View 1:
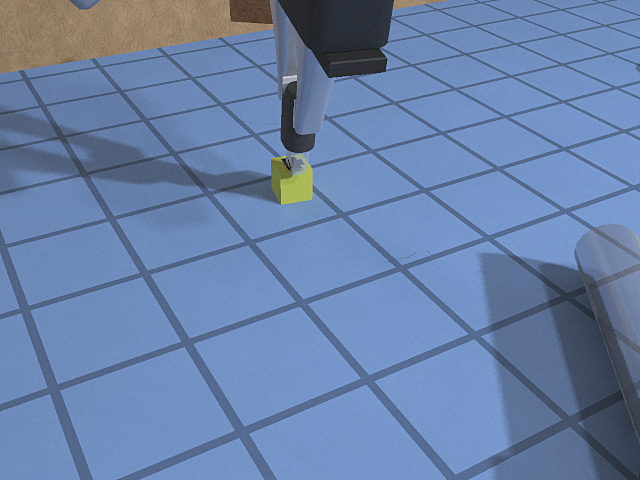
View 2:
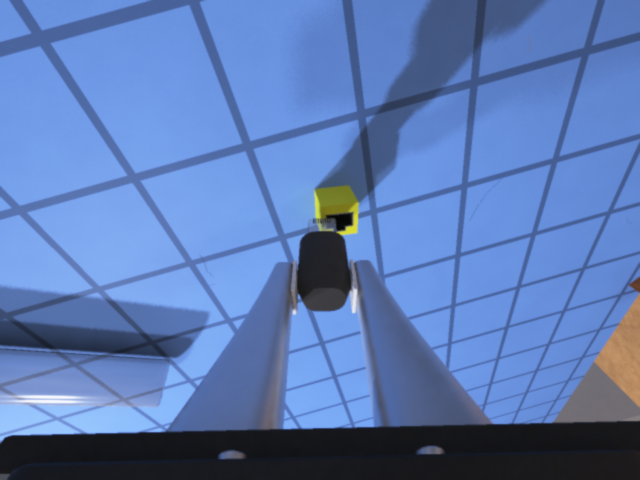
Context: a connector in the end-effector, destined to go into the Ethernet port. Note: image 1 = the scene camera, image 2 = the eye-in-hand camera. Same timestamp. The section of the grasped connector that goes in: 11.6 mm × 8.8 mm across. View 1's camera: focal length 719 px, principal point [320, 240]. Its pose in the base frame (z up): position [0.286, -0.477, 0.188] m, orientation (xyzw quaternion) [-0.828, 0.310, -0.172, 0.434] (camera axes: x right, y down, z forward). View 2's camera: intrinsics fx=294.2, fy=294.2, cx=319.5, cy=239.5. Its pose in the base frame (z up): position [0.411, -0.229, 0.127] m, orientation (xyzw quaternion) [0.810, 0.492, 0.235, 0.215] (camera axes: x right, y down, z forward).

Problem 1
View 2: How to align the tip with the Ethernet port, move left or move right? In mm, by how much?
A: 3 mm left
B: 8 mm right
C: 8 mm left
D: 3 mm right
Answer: B
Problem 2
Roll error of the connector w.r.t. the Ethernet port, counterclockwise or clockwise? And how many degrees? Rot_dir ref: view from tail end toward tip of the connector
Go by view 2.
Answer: clockwise, 1°
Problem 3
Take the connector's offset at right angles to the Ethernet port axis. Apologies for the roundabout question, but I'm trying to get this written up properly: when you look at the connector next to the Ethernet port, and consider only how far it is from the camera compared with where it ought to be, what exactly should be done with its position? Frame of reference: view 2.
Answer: Move it farther from the camera
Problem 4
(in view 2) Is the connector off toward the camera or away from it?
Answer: toward
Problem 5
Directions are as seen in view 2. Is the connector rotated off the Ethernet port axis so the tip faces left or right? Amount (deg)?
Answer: right, 9°
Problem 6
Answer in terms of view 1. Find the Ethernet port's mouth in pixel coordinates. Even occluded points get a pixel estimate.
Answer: [291, 163]
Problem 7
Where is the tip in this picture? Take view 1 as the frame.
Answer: [295, 167]
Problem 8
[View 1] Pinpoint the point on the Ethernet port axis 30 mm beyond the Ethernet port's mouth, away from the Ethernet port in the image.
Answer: [291, 107]
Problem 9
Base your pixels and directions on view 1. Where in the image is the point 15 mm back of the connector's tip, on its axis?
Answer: [297, 142]
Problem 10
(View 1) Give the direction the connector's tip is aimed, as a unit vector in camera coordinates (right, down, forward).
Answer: [-0.07, 0.73, 0.68]
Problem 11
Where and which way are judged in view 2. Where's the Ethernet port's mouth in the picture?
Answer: [339, 220]
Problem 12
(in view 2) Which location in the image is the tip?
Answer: [321, 224]
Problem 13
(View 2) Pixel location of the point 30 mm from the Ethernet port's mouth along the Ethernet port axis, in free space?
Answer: [357, 263]
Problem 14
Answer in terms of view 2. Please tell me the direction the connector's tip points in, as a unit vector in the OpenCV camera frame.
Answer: [-0.01, -0.60, 0.80]
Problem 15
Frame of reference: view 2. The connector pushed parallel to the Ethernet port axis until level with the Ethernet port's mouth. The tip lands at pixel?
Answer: [321, 222]
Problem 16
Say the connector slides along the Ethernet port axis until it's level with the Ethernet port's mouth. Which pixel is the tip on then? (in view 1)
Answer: [295, 171]
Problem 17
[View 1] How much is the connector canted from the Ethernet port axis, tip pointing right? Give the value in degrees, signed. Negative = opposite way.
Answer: -3
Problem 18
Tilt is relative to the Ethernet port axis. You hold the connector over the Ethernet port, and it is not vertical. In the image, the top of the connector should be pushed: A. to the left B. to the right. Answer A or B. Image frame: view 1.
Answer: A
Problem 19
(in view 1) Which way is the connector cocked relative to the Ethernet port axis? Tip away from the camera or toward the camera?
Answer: away
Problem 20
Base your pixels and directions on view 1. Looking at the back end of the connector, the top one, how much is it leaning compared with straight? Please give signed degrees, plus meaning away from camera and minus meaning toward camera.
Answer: -8°
